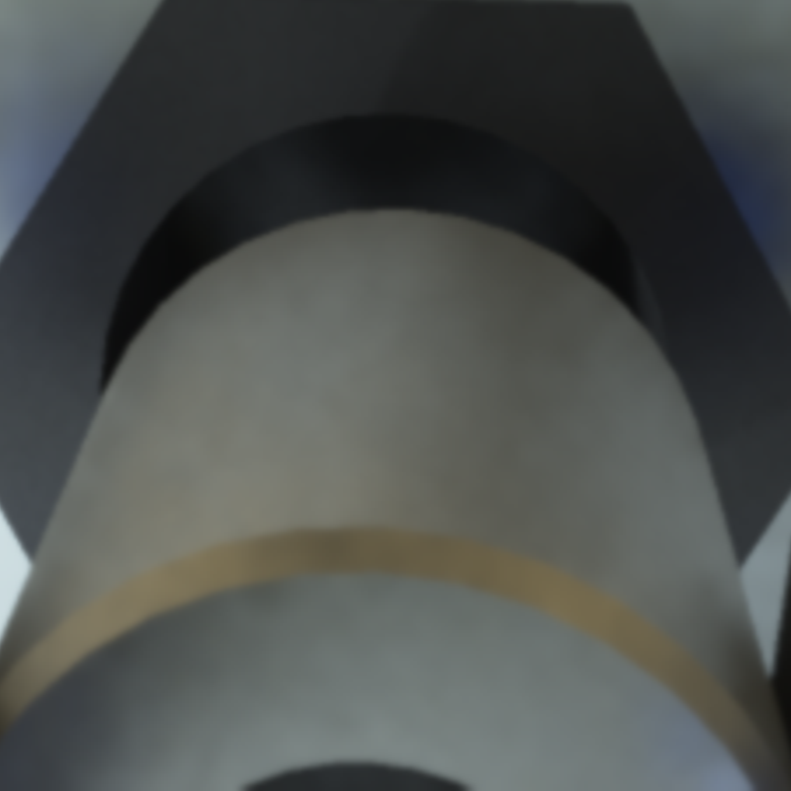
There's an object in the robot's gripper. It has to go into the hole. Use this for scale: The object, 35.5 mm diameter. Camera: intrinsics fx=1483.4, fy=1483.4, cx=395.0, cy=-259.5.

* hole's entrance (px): (385, 394)
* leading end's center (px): (395, 509)
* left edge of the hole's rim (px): (100, 391)
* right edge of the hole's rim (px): (671, 398)
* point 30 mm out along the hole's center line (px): (379, 731)
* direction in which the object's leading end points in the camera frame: [0.04, -0.11, 0.99]
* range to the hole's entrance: 10.4 cm
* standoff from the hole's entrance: 11.3 mm
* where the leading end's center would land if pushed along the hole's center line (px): (396, 408)
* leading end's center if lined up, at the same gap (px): (383, 493)

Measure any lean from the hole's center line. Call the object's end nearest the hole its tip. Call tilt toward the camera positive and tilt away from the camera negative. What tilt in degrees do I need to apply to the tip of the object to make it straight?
-3°

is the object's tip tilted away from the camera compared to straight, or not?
no

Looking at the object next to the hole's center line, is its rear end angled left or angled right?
left

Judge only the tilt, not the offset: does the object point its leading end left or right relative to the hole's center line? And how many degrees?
2° right

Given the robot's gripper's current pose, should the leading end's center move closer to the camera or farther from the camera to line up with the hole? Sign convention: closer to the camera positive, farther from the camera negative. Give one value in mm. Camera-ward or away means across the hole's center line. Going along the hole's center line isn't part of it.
0.9

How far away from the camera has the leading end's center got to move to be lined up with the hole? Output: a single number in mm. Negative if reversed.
-0.9

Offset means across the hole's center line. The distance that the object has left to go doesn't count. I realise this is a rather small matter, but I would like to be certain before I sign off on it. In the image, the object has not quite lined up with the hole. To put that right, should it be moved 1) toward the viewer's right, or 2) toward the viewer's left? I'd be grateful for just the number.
2

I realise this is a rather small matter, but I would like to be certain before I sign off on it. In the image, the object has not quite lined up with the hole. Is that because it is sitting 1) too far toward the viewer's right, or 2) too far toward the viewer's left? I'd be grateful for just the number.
1
